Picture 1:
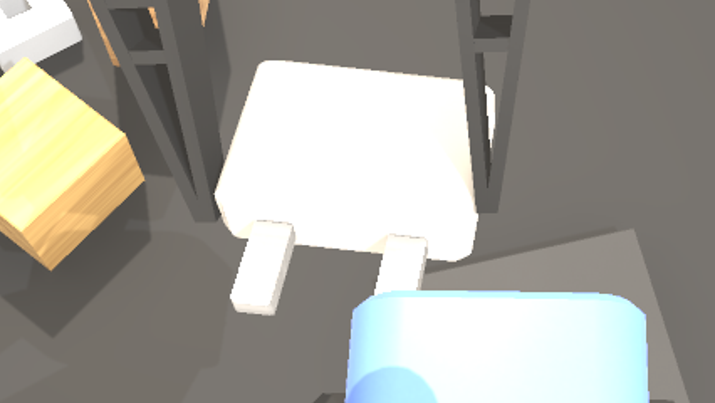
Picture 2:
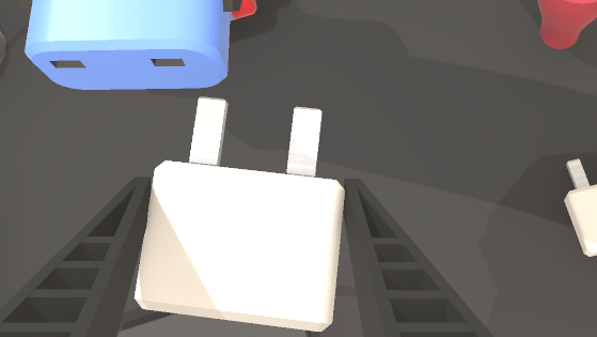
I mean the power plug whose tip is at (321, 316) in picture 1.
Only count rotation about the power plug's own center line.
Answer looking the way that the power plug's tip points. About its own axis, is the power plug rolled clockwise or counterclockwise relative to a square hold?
counterclockwise
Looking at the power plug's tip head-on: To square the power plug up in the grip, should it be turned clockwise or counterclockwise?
counterclockwise
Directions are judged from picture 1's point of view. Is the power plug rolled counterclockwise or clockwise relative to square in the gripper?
clockwise
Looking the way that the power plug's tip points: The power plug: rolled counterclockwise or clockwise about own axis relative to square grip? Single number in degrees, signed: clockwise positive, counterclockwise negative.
-5
